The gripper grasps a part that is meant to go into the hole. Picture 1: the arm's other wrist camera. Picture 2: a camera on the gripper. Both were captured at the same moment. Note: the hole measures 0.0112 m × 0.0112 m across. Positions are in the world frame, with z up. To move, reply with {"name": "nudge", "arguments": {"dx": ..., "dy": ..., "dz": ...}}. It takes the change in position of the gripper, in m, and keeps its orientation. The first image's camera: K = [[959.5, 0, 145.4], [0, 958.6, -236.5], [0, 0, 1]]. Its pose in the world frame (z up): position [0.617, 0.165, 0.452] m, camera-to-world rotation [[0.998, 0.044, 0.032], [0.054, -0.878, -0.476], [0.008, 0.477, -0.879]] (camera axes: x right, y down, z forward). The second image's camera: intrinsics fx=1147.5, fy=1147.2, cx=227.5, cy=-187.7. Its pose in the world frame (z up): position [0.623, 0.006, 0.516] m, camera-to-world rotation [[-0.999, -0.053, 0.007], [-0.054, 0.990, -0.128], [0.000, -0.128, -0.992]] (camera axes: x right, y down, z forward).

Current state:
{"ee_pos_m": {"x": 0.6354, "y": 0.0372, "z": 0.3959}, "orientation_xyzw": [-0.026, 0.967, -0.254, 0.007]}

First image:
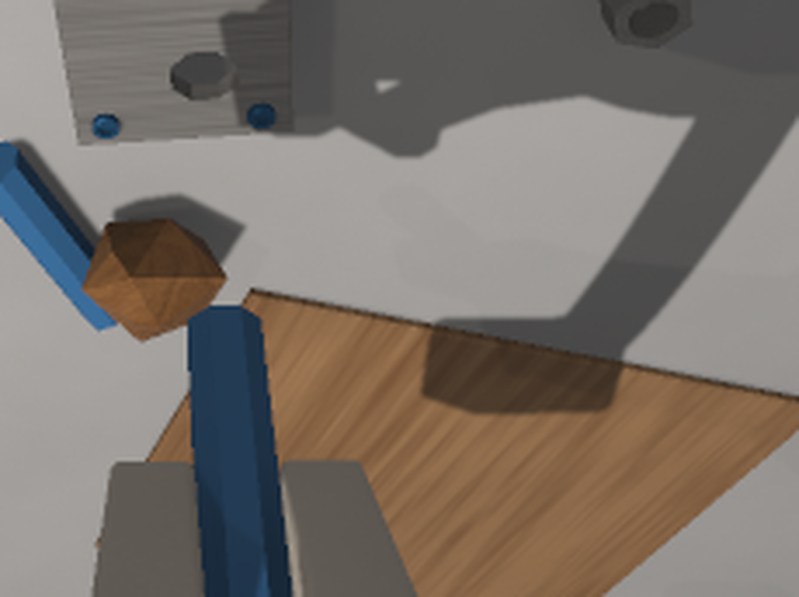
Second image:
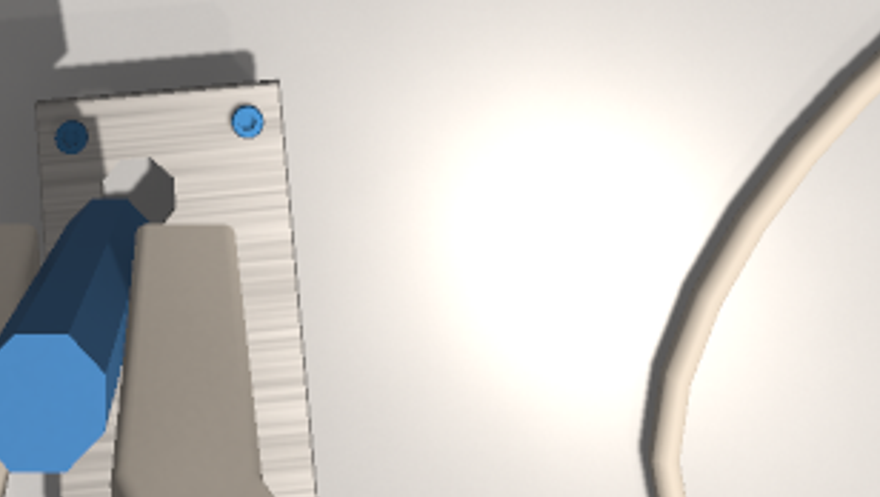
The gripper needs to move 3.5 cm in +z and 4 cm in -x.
{"name": "nudge", "arguments": {"dx": -0.0400, "dy": 0.0000, "dz": 0.0350}}
